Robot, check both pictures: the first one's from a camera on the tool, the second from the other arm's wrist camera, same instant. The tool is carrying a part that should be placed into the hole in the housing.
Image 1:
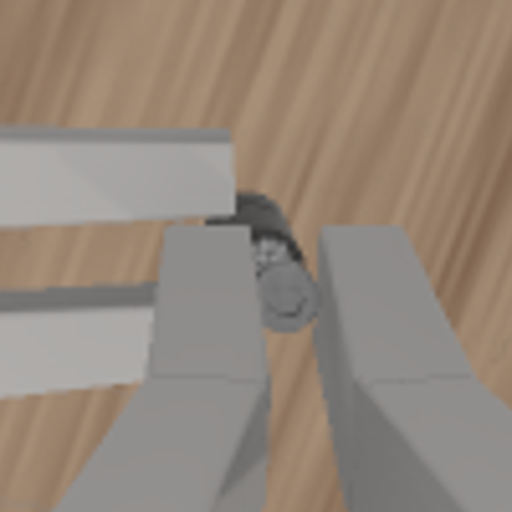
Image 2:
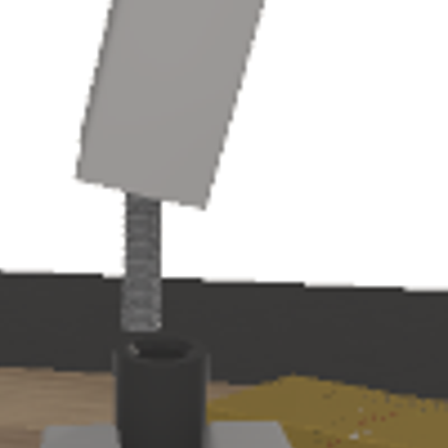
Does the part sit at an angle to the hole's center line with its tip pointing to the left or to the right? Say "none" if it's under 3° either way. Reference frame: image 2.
none
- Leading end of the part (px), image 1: [268, 256]
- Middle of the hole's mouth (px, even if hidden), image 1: [259, 272]
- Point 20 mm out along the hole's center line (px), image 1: [274, 317]
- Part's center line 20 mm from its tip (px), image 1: [285, 300]
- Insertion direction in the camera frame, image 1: [0.01, -0.22, 0.98]
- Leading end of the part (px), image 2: [141, 326]
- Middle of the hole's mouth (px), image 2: [161, 348]
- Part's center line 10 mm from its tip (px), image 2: [142, 230]
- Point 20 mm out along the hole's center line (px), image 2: [165, 152]
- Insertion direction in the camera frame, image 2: [0.02, 0.91, 0.42]
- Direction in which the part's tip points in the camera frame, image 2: [0.02, 0.91, 0.42]
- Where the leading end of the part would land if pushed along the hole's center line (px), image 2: [140, 346]
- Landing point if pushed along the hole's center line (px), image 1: [267, 252]
